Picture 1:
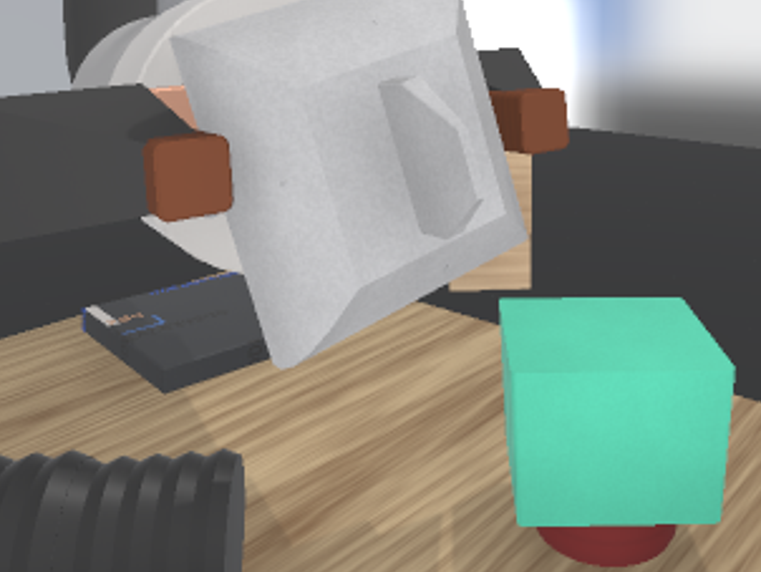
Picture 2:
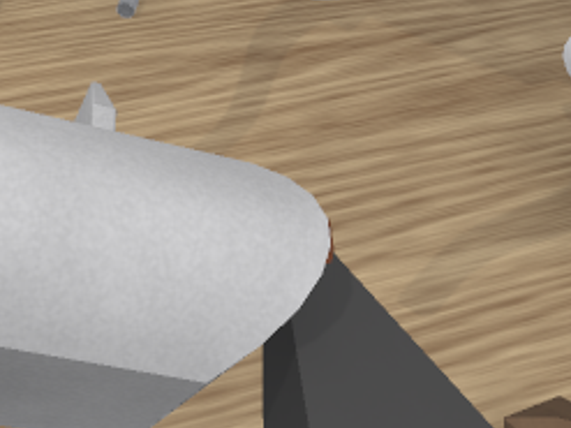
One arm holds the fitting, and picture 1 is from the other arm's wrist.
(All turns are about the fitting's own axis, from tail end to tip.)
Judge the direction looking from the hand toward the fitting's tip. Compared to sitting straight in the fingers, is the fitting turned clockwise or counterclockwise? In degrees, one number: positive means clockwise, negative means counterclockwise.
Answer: 12
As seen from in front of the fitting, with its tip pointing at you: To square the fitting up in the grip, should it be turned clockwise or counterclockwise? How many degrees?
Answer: clockwise, 12°
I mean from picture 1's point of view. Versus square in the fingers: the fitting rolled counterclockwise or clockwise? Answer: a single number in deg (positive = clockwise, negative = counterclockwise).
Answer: -12
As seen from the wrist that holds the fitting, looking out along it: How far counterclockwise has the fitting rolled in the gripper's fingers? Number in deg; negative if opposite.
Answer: -12
